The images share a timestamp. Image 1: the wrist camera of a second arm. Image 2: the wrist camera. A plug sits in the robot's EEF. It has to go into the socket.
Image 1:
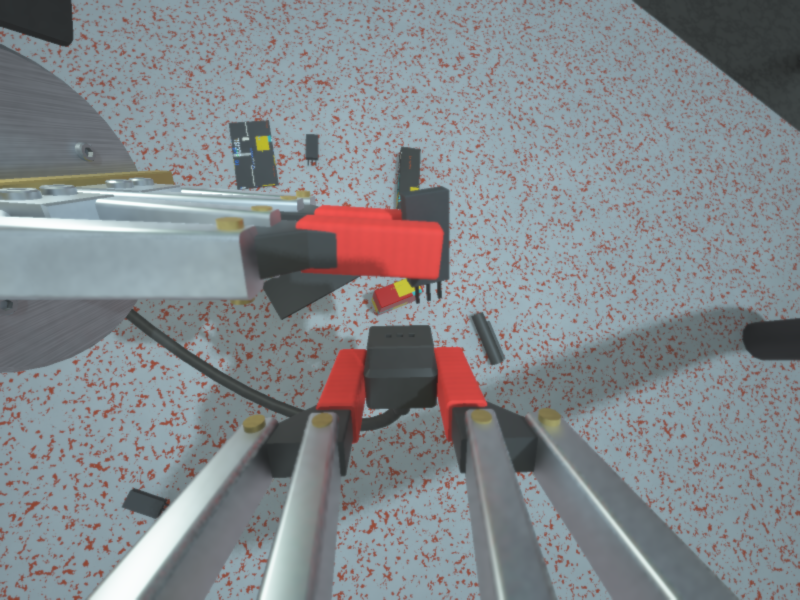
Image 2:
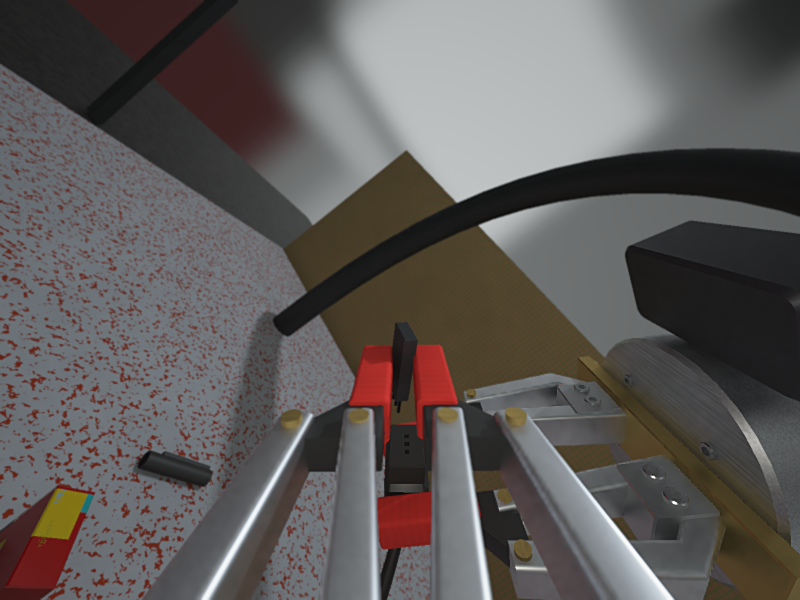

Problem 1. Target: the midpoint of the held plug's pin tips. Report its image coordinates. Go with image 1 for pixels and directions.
(428, 300)

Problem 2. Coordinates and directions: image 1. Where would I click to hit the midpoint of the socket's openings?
(400, 335)

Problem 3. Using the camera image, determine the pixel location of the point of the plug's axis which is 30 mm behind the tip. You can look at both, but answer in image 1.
(424, 199)

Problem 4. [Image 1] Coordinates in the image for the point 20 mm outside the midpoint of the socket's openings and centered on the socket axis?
(398, 273)

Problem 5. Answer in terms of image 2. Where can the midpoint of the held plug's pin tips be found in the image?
(395, 404)

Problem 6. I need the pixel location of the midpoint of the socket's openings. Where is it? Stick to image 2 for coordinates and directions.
(406, 443)

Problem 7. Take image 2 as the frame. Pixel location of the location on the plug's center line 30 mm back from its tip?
(405, 335)

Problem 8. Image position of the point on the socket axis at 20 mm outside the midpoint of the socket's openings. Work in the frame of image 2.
(407, 397)

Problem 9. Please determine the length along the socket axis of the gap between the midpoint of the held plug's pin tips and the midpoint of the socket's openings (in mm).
9.6 mm

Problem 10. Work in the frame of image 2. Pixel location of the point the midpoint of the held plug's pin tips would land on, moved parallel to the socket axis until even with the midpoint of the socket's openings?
(395, 425)

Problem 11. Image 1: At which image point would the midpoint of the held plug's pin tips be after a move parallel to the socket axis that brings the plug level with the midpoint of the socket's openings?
(428, 327)

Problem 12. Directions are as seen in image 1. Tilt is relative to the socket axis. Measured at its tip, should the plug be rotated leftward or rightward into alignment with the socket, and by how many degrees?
Leftward, 3°

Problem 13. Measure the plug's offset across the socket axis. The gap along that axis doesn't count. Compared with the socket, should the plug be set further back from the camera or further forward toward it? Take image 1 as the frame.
Further forward

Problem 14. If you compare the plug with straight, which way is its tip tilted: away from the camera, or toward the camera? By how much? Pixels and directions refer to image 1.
Away from the camera, 6 degrees

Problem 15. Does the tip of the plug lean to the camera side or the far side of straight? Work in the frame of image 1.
It leans to the far side, by 6°.

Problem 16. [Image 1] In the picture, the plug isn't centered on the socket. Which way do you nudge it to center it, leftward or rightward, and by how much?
Leftward, 8.6 mm

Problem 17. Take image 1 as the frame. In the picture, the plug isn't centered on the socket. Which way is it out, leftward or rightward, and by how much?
Rightward, 8.6 mm

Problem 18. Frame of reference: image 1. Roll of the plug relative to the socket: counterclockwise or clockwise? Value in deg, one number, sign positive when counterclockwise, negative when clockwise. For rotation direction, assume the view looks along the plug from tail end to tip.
16

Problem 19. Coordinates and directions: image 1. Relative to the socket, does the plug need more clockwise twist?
Yes.

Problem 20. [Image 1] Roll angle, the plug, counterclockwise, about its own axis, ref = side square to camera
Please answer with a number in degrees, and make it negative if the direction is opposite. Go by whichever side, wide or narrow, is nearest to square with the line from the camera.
20

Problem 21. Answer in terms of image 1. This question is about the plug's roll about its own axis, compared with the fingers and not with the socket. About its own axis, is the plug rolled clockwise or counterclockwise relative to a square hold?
counterclockwise

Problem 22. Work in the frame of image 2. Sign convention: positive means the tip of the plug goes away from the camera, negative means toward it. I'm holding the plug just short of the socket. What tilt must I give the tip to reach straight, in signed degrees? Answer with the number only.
-4

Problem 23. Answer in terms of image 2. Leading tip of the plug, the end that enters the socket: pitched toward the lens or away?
Away
